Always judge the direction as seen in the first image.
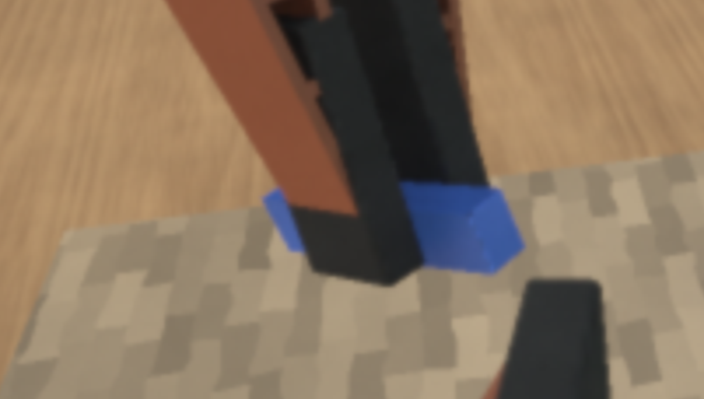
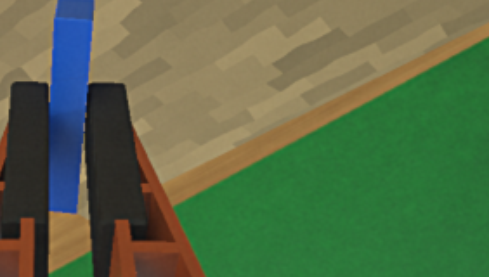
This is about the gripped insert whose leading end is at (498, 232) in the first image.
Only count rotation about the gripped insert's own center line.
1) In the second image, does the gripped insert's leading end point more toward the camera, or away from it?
Away

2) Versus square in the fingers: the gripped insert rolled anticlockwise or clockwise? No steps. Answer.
Anticlockwise
